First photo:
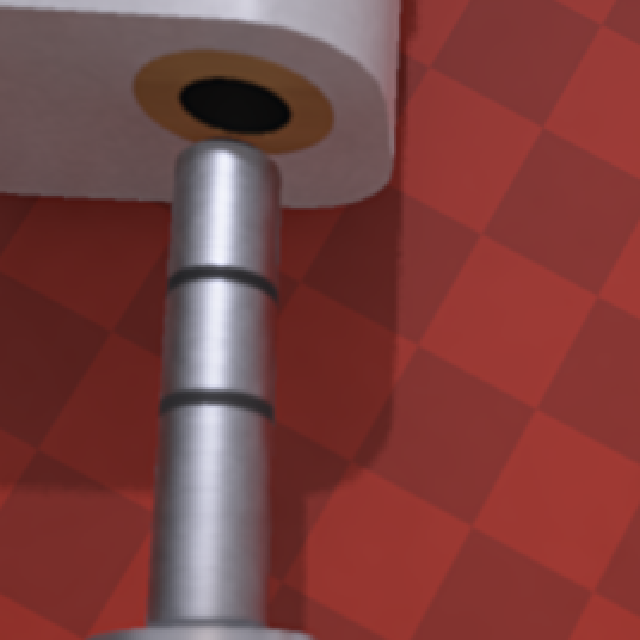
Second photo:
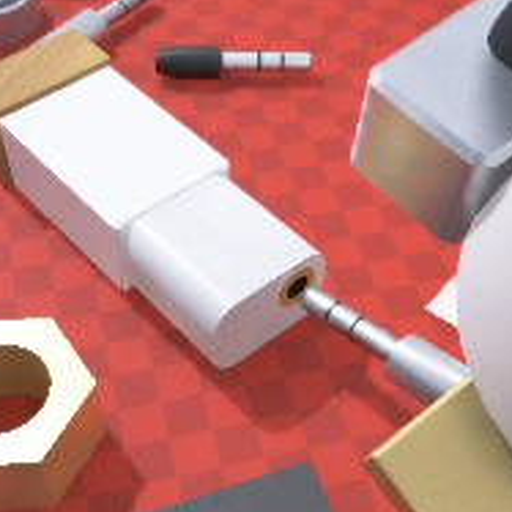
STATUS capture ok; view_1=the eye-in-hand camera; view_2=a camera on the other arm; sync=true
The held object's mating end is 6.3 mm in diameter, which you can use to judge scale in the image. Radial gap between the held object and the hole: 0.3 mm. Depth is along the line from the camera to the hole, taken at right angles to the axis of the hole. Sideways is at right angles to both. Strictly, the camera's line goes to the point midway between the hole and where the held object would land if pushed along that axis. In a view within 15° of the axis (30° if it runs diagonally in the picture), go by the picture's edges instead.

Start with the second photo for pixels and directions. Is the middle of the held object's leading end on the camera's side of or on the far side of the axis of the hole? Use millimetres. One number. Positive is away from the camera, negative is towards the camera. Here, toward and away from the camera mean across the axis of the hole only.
0
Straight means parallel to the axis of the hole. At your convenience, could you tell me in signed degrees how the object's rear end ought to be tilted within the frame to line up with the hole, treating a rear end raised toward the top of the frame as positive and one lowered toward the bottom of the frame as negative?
-6.2°
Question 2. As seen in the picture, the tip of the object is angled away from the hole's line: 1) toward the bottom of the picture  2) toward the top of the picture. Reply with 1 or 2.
1
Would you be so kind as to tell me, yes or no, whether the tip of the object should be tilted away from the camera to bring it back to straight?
No
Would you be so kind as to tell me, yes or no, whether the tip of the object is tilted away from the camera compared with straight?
Yes
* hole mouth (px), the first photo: (236, 107)
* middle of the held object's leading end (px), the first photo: (229, 159)
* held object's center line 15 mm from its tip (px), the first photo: (218, 384)
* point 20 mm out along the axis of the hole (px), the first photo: (215, 418)
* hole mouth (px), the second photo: (297, 287)
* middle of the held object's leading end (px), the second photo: (306, 295)
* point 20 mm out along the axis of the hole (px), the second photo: (354, 335)
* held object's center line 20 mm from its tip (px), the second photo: (368, 335)
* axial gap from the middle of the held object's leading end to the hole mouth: 4 mm
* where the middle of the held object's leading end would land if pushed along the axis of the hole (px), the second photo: (296, 287)
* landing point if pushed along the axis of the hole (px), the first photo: (233, 106)
